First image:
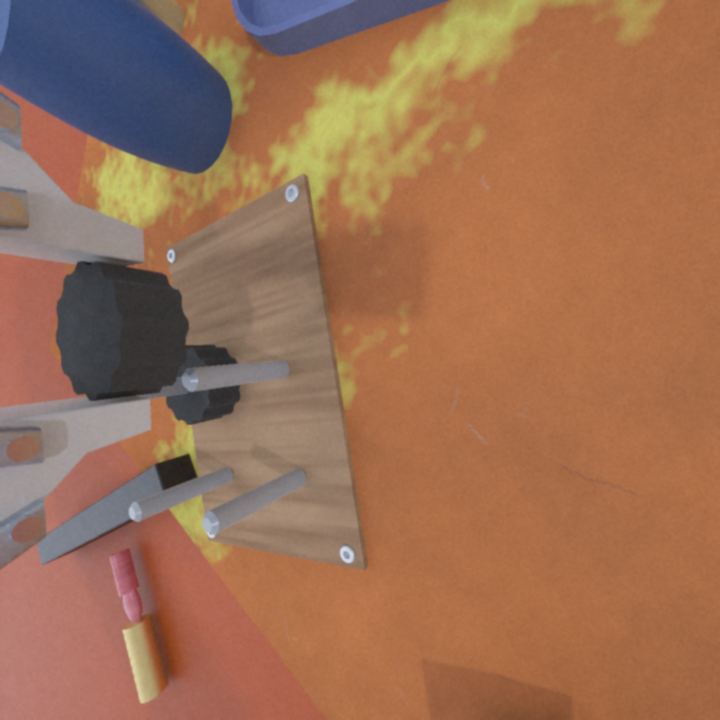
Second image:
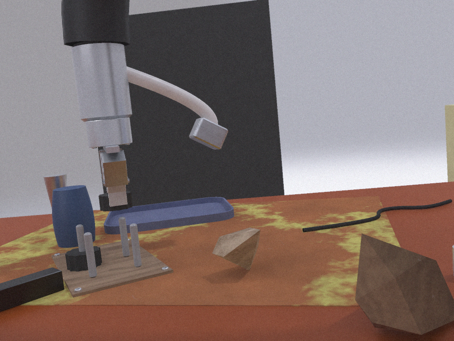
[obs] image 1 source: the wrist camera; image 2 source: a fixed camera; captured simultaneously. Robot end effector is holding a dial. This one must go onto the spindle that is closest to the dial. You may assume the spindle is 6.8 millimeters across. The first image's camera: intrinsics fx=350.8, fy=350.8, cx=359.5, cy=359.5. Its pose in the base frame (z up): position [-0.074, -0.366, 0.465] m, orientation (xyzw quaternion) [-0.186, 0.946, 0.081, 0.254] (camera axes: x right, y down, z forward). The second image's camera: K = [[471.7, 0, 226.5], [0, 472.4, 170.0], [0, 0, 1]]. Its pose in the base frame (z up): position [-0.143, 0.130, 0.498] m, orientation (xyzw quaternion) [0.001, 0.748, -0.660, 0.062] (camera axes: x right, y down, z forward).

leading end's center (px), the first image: (151, 332)
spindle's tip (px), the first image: (186, 380)
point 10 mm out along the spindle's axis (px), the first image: (150, 384)
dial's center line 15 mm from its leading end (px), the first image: (86, 331)
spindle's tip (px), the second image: (121, 217)
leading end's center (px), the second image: (116, 208)
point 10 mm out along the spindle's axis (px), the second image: (120, 207)
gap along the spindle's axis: 7 mm
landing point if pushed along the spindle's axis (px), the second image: (117, 215)
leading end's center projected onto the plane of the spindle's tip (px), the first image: (177, 332)
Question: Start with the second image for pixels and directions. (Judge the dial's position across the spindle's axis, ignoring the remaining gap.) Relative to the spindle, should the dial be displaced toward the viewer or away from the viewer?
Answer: Toward the viewer
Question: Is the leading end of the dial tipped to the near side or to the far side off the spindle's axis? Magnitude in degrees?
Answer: near side, 1 degree
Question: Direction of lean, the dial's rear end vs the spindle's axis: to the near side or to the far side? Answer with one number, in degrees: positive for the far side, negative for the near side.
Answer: +1
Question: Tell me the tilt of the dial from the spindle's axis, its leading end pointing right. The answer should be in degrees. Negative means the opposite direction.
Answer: -1
